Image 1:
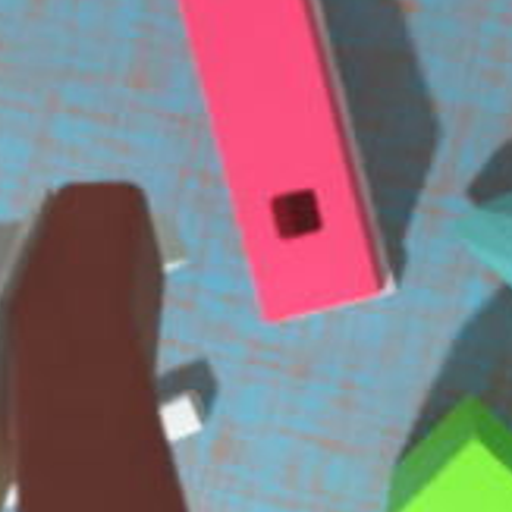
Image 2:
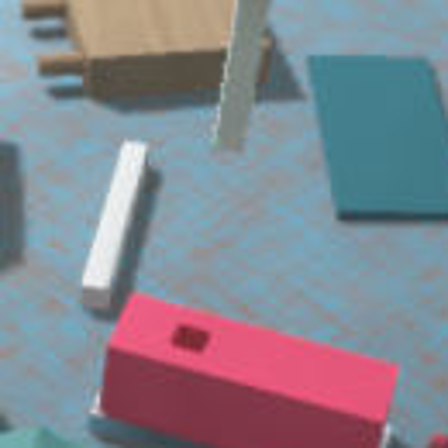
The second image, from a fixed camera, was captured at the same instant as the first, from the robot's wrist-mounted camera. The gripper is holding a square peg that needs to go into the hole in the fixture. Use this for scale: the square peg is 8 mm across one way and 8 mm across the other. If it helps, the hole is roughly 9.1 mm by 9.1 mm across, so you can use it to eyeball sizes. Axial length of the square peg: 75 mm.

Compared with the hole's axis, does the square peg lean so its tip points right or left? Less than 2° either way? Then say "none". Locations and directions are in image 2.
none

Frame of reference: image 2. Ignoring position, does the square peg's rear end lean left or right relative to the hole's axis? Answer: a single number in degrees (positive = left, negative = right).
0

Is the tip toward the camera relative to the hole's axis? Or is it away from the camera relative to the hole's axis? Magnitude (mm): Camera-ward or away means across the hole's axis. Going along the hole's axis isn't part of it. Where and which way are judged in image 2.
Away, 13.5 mm

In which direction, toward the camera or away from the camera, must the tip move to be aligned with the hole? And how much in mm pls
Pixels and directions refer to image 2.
Toward, 13.5 mm

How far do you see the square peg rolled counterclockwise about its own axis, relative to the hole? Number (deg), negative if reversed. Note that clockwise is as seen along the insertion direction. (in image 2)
12

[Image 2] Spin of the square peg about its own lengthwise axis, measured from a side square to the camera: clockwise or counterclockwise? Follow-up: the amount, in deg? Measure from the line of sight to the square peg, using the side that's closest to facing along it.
Unclear from this view: probably between 24° clockwise and 17° counterclockwise. I'd look again from closer, or from another side.

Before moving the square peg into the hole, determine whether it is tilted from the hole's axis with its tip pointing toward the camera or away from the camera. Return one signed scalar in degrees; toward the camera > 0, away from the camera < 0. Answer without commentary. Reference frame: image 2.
0

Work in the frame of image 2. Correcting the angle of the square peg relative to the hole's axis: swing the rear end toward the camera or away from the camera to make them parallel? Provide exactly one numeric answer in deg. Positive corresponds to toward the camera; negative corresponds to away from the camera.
0
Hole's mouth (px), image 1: (296, 212)
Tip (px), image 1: (157, 246)
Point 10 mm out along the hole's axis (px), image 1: (288, 213)
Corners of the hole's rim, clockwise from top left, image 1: (268, 196), (312, 184), (324, 229), (280, 240)
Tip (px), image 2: (229, 142)
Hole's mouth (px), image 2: (191, 338)
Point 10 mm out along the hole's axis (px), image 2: (196, 309)
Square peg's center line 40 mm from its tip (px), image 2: (252, 9)
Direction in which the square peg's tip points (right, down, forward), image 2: [-0.14, 0.85, 0.51]
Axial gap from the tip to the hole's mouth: 54.3 mm
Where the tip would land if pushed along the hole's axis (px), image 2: (201, 306)
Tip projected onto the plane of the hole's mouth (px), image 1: (231, 234)
